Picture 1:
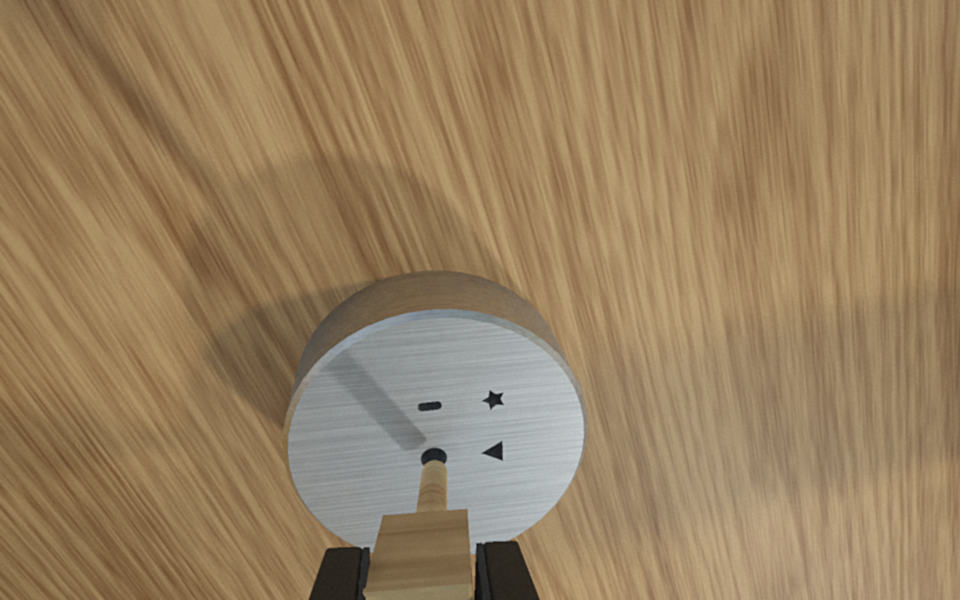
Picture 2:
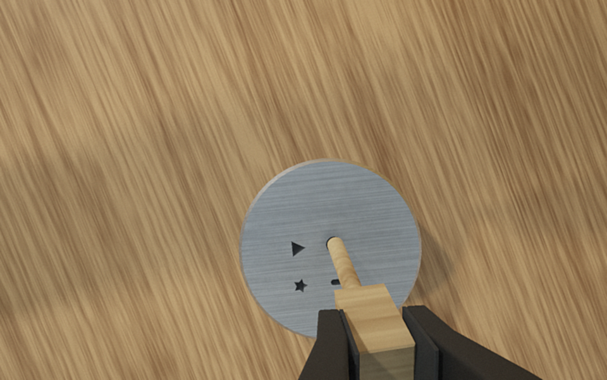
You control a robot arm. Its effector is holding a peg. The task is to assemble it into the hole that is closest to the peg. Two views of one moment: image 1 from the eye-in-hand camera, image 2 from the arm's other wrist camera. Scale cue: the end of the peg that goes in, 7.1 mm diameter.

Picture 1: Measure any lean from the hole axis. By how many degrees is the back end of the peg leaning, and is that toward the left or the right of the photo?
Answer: 4°, toward the left.
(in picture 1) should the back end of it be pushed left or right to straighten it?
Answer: right
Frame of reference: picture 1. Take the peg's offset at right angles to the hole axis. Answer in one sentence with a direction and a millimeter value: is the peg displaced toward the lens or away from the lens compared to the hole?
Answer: It is displaced 0.9 mm away from the lens.
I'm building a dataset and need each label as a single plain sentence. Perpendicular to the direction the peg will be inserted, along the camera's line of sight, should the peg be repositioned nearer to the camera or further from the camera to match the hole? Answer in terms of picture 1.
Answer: It should be repositioned nearer to the camera.
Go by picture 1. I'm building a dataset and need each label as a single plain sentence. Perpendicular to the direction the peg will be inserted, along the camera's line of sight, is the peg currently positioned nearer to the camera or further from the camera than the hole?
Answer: It is positioned further from the camera.
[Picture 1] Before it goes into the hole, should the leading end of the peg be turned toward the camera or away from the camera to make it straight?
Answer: toward
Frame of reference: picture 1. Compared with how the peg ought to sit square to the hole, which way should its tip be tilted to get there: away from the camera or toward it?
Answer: Toward it
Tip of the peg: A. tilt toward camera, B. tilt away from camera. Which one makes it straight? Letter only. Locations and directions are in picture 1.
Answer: A
